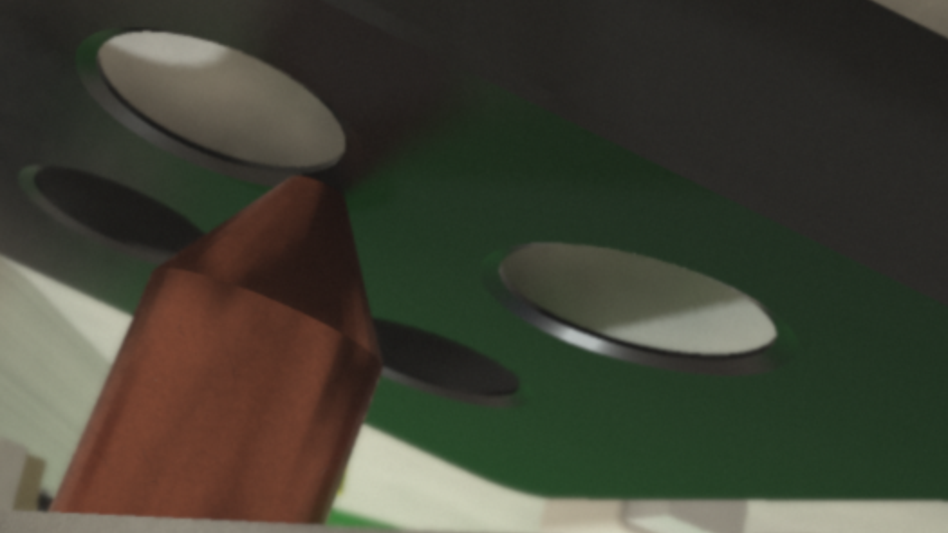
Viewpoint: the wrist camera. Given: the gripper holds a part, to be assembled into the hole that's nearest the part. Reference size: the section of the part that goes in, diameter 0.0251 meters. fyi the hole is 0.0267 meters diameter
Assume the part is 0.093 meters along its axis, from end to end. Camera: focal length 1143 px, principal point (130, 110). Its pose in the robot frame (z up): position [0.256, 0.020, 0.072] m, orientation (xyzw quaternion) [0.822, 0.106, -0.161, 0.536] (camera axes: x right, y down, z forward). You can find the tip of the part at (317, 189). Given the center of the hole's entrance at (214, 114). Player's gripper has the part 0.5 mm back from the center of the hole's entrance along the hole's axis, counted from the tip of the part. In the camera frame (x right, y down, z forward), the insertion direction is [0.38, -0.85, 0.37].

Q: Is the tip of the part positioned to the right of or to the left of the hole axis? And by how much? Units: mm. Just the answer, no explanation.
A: Right, 12.6 mm

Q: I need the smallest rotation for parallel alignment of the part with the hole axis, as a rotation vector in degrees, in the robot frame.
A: [-5, 2, 0]

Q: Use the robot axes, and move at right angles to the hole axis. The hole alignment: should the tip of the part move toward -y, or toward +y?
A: +y

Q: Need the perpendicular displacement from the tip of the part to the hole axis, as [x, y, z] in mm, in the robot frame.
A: [-12.3, 8.3, 0.0]

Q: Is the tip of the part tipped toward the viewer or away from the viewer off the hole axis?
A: Toward

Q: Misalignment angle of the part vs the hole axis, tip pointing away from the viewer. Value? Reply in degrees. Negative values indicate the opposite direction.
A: -5

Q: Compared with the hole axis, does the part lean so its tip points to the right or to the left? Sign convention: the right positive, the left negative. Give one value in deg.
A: +1

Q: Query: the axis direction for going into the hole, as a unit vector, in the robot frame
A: [0.00, 0.00, -1.00]

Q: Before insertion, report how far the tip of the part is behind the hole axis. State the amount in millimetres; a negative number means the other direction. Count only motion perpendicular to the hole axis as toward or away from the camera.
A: +7.9

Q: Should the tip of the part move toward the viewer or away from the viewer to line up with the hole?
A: Toward
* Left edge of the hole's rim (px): (93, 67)
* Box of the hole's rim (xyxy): [93, 39, 342, 179]
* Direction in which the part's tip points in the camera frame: [0.40, -0.87, 0.28]
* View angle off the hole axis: 67°
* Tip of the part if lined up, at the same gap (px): (213, 118)
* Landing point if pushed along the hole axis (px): (318, 186)
